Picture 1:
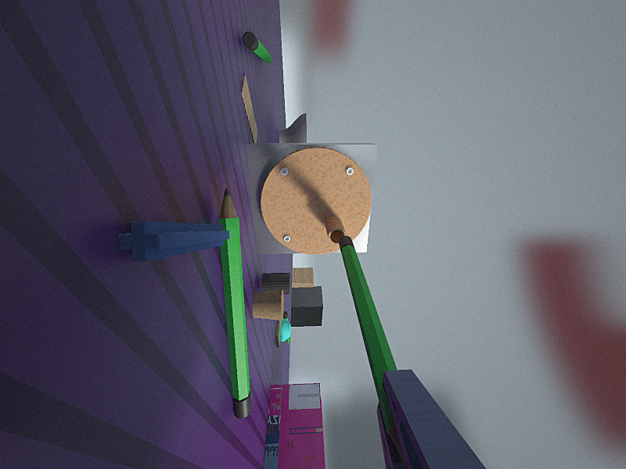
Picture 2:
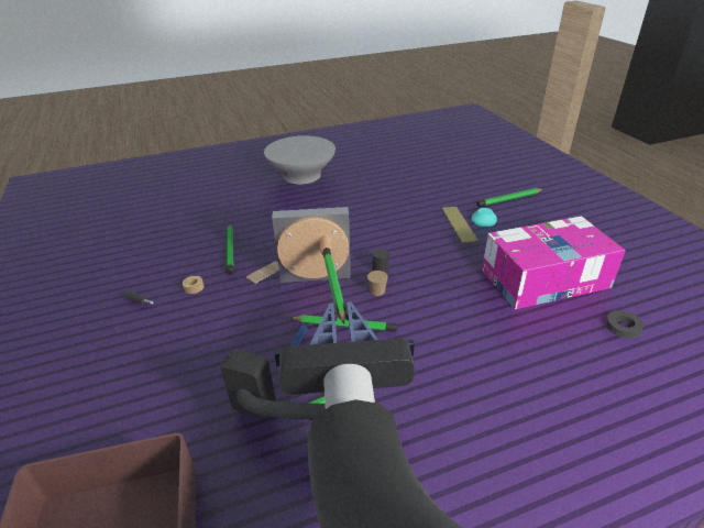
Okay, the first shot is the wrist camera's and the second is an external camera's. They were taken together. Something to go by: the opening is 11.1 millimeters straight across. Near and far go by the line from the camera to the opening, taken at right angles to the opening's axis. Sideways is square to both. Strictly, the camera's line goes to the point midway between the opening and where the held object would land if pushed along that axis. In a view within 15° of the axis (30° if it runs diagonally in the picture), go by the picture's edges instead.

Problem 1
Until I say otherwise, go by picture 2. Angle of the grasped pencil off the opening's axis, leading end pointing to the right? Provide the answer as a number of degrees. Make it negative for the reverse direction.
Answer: -6

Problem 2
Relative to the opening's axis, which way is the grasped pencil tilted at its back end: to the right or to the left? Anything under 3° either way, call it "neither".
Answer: right

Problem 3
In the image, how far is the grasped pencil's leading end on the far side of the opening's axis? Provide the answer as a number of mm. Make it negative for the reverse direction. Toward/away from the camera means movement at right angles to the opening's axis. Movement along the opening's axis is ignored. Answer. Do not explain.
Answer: -4.6

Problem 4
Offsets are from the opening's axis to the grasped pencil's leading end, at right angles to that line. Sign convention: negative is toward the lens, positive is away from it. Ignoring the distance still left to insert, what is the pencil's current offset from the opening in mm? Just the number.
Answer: -4.6
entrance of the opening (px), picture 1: (337, 236)
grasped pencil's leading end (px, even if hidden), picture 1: (345, 240)
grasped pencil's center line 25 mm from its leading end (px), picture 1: (351, 261)
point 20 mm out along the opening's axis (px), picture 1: (341, 249)
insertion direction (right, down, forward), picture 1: [-0.04, -0.41, 0.91]
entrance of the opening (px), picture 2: (326, 251)
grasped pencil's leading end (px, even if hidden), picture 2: (326, 251)
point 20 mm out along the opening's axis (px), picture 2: (326, 260)
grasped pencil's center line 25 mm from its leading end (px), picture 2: (329, 263)
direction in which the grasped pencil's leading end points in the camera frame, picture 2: [-0.17, -0.58, 0.79]
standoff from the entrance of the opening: 6.9 mm
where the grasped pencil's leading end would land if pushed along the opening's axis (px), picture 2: (326, 248)
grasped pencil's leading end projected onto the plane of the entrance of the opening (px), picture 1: (343, 236)

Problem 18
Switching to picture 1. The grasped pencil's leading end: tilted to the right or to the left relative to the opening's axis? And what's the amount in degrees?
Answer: 2° right
